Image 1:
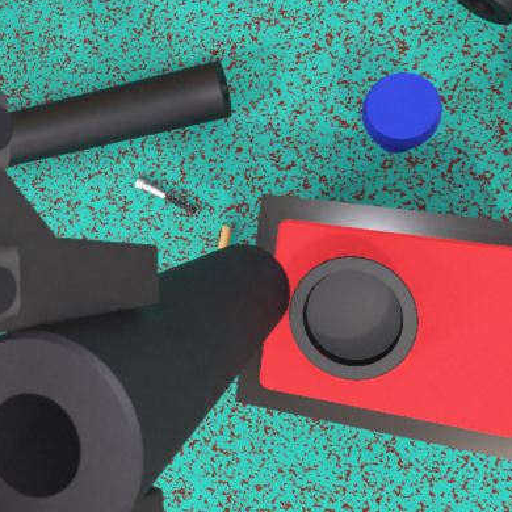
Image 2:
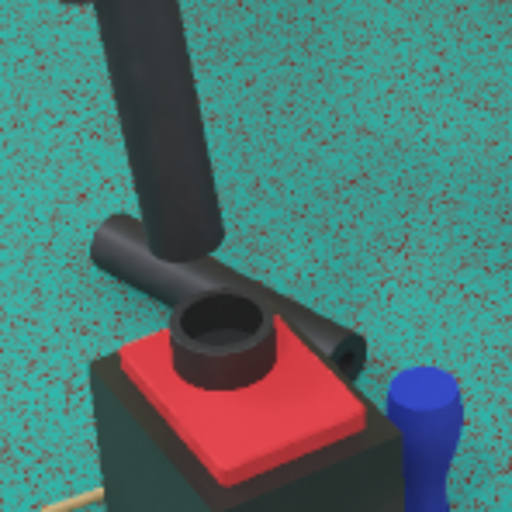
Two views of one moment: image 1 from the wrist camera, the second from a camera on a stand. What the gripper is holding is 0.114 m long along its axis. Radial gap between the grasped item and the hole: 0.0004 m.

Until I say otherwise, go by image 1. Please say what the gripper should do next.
Tilt the grasped item's tail end 5.6° toward the top of the picture, pivoting on its tip. Move the grasped item 24.9 mm to the right and 6.9 mm toward the bottom of the picture. Then slide it straight in.
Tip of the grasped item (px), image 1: (242, 290)
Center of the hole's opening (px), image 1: (351, 317)
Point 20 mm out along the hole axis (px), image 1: (349, 324)
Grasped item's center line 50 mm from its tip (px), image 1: (191, 328)
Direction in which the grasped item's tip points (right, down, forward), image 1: [0.35, -0.02, 0.94]
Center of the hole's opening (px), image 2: (221, 319)
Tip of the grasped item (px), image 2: (186, 237)
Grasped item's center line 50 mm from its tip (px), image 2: (156, 98)
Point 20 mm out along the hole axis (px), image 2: (217, 263)
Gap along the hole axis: 12.0 mm
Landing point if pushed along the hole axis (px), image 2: (189, 270)
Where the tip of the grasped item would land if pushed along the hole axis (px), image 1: (250, 288)
